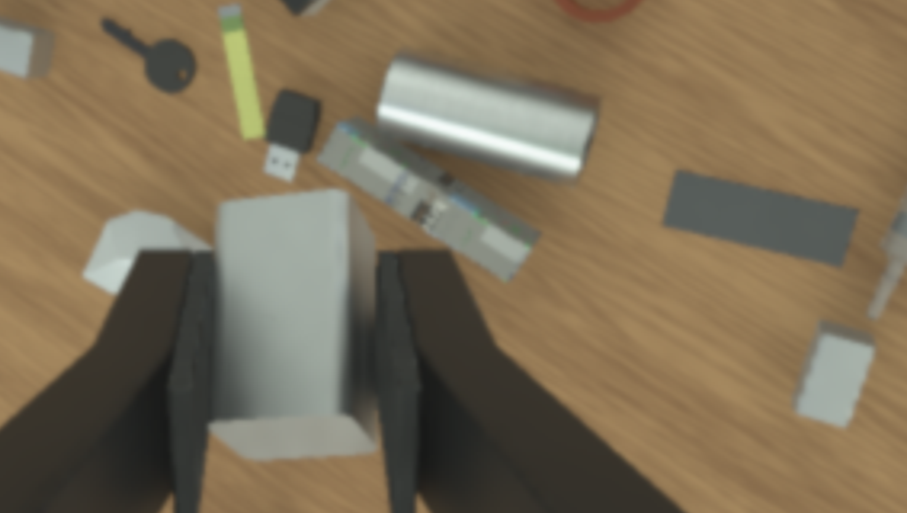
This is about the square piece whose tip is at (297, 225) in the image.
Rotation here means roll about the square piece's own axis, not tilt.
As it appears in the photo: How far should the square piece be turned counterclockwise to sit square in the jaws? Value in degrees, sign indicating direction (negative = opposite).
-15.9
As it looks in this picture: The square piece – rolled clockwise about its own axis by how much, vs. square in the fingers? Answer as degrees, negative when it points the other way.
-15.9
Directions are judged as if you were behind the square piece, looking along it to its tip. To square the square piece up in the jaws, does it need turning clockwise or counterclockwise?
Clockwise
